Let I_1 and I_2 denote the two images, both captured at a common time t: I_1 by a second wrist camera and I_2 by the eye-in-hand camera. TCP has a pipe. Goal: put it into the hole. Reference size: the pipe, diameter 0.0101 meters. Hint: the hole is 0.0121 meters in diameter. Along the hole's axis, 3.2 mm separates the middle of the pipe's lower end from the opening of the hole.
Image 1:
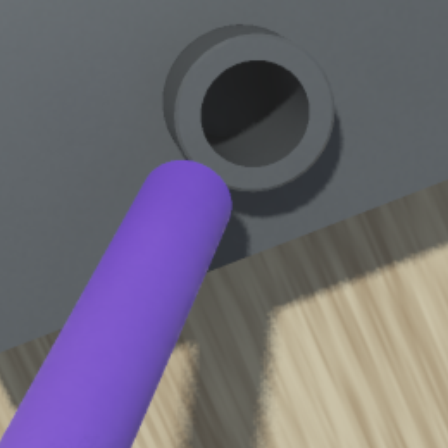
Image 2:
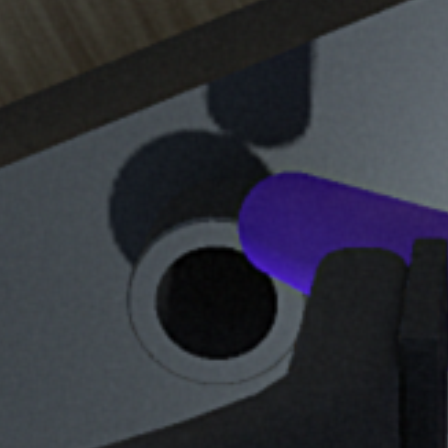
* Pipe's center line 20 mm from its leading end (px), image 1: (143, 287)
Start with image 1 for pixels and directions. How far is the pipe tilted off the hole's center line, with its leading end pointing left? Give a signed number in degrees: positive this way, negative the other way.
-19
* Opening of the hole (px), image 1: (255, 114)
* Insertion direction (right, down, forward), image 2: [-0.03, -0.20, 0.98]
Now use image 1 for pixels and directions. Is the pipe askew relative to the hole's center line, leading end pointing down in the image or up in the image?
Up
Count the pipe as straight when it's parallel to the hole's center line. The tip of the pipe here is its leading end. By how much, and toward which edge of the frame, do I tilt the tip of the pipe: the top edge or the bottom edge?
15° toward the bottom edge
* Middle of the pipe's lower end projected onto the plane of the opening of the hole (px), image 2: (293, 212)
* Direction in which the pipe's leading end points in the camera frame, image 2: [-0.35, 0.06, 0.94]
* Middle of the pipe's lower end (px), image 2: (290, 224)
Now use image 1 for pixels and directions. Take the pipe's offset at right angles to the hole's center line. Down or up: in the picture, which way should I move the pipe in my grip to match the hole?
up
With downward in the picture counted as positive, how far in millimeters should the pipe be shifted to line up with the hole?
-9.4 mm
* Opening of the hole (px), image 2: (216, 303)
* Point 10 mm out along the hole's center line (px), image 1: (271, 127)
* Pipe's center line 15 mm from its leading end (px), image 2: (329, 239)
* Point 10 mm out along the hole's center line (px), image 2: (202, 347)
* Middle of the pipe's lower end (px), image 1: (185, 201)
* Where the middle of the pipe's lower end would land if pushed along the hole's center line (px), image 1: (182, 196)
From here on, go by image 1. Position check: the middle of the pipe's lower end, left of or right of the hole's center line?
Left
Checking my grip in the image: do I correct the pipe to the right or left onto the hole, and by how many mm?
Right, 7.8 mm
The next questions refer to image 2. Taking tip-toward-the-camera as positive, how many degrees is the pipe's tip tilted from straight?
-20 degrees
